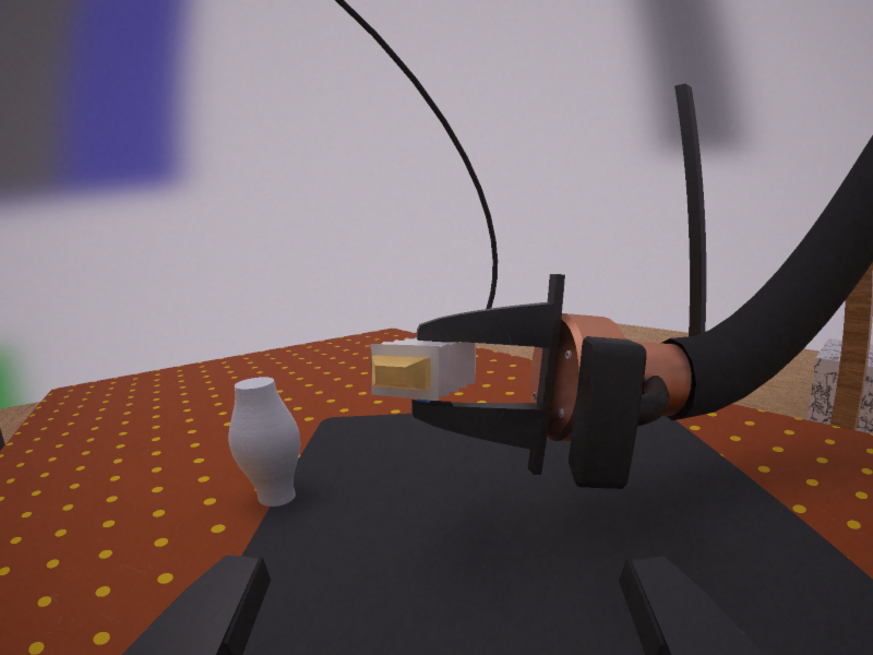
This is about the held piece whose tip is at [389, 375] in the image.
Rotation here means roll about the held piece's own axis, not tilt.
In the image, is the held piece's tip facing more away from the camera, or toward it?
toward
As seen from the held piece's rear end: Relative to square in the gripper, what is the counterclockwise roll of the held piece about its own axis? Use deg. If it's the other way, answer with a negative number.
-6
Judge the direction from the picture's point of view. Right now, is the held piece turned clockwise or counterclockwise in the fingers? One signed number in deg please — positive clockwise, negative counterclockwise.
-6
